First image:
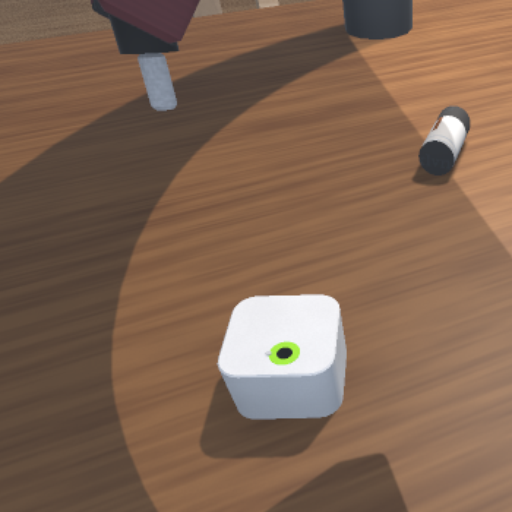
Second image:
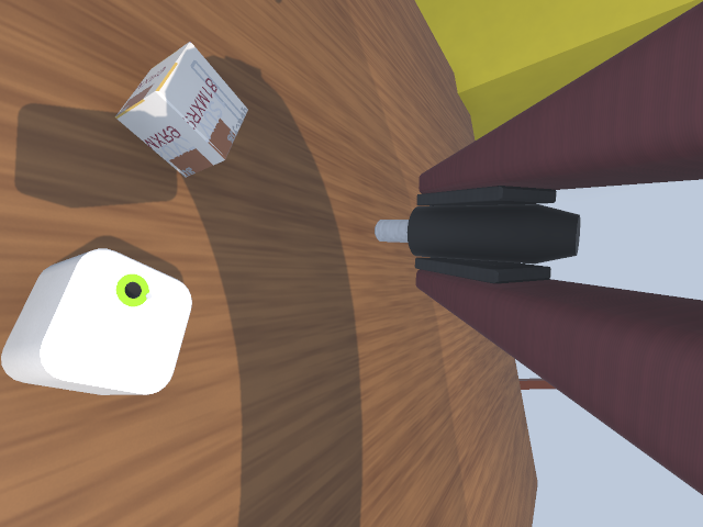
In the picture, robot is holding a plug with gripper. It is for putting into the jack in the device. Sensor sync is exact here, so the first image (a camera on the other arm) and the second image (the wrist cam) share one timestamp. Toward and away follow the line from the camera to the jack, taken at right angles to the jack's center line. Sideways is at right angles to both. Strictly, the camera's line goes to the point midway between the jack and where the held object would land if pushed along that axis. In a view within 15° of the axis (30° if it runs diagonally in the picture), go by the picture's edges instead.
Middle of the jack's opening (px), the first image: (284, 353)
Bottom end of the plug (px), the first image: (165, 109)
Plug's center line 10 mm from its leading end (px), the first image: (151, 57)
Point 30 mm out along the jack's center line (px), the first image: (265, 291)
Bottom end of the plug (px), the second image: (378, 230)
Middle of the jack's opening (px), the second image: (133, 290)
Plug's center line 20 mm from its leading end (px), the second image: (455, 232)
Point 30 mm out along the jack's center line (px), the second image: (190, 276)
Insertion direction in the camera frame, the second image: [-0.86, 0.18, 0.48]
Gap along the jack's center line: 90.4 mm
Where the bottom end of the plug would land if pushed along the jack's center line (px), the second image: (158, 283)
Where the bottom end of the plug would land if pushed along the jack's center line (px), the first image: (259, 365)
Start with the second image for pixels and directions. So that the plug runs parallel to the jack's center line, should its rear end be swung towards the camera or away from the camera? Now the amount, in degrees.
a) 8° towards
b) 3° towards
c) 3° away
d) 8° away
d
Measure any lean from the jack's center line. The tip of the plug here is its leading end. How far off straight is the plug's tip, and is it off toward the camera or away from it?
8°, away from the camera
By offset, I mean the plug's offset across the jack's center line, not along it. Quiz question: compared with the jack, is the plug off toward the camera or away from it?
Away from it
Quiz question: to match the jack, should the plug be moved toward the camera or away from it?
Toward it
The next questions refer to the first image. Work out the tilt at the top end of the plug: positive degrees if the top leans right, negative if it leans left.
+5°
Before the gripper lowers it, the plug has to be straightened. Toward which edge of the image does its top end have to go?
Left
